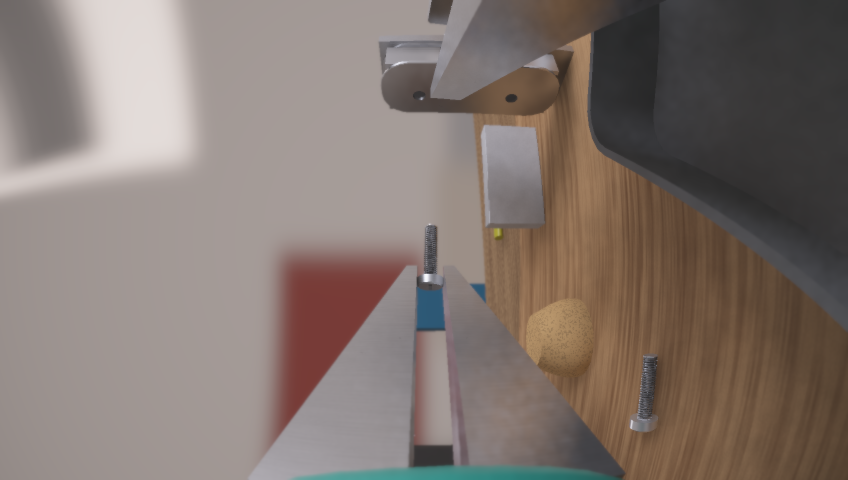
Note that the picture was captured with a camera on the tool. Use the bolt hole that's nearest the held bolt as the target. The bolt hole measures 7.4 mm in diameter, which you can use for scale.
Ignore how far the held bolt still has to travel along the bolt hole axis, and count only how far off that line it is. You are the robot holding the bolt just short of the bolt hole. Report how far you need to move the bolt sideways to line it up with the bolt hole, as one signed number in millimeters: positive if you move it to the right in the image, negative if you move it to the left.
-6 mm

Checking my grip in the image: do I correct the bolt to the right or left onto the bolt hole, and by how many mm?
Left, 6 mm

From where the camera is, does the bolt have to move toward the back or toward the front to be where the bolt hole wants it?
front

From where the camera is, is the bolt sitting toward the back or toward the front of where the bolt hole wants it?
back

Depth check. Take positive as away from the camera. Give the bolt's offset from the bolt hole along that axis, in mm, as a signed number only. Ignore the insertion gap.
+4
